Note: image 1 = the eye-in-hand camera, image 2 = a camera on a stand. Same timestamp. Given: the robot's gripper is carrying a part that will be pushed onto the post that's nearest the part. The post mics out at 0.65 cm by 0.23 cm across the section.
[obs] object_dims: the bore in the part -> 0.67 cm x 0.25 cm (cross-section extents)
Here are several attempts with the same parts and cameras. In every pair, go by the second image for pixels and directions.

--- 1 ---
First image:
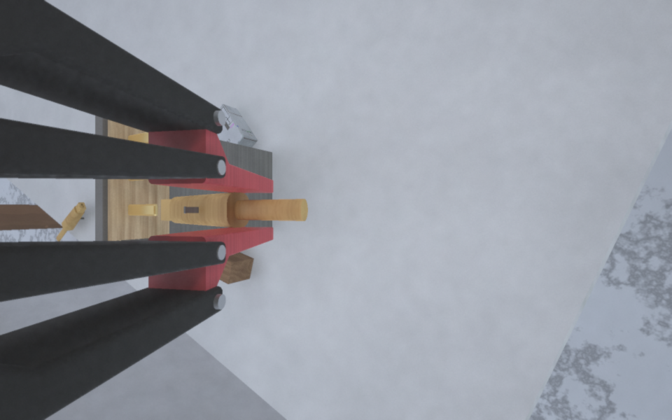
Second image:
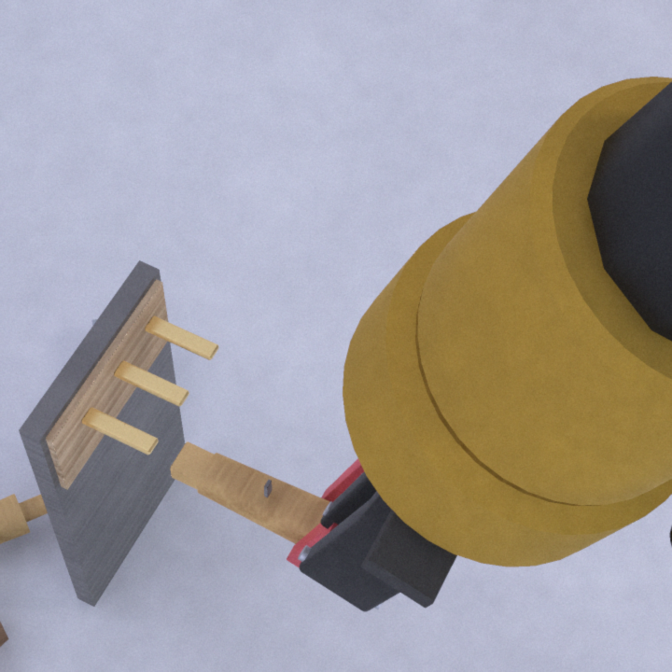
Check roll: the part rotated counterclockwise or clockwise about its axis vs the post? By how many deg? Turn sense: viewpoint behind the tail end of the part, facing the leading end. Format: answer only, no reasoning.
0°
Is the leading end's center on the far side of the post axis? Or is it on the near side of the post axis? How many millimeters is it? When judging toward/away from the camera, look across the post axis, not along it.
0 mm
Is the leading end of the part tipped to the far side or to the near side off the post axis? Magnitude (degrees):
0°
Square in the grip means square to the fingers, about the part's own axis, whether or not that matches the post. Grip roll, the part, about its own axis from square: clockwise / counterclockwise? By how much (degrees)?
0°
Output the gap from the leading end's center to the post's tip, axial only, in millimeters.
9 mm

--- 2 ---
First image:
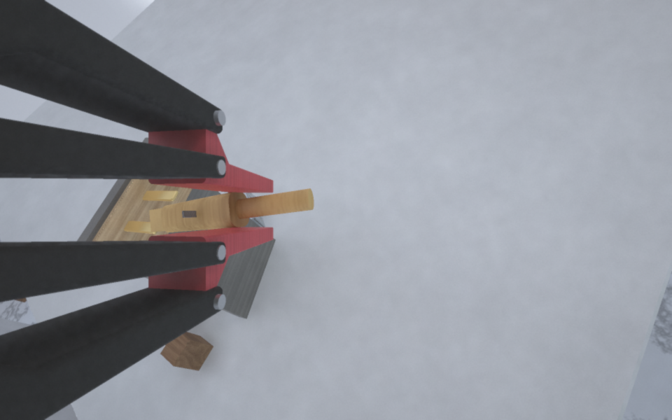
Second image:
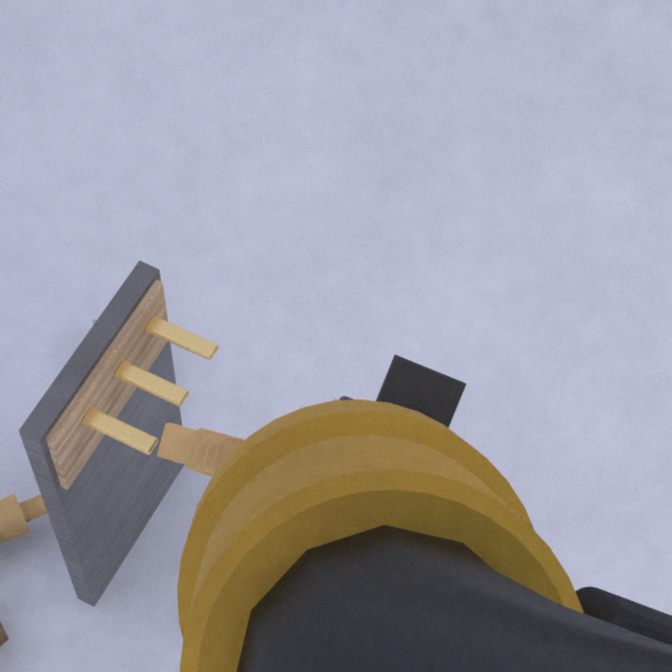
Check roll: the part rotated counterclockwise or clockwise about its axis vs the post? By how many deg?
Counterclockwise, 30°
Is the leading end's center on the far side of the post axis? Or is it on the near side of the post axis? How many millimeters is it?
Near side, 4 mm
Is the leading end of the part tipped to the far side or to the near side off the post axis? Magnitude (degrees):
Near side, 4°
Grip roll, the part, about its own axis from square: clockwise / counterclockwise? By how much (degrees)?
0°
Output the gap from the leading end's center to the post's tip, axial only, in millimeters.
3 mm

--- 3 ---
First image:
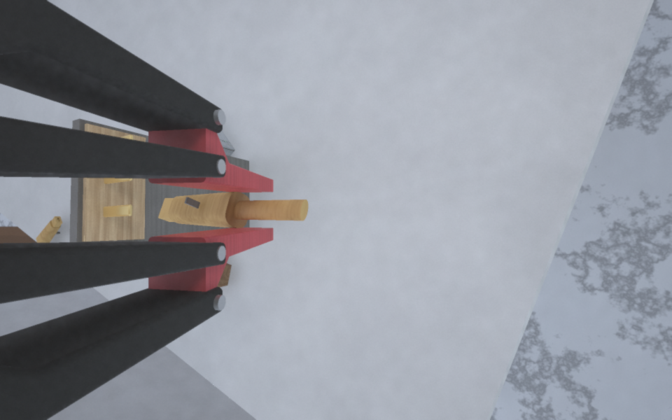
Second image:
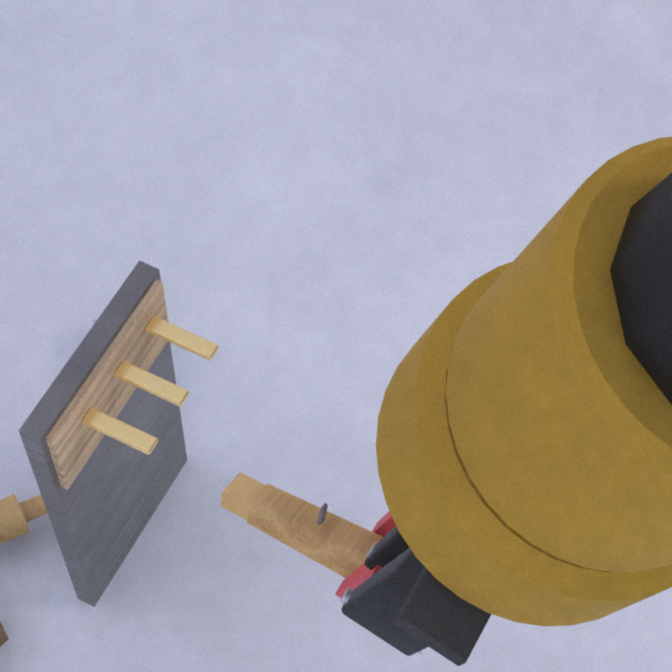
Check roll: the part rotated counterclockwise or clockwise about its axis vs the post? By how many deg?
Clockwise, 17°
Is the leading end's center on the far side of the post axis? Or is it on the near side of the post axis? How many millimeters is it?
Far side, 1 mm
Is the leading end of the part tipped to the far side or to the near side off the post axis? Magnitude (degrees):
Far side, 3°
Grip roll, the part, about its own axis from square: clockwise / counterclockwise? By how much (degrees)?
Clockwise, 20°
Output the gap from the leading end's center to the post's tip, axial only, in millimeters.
29 mm
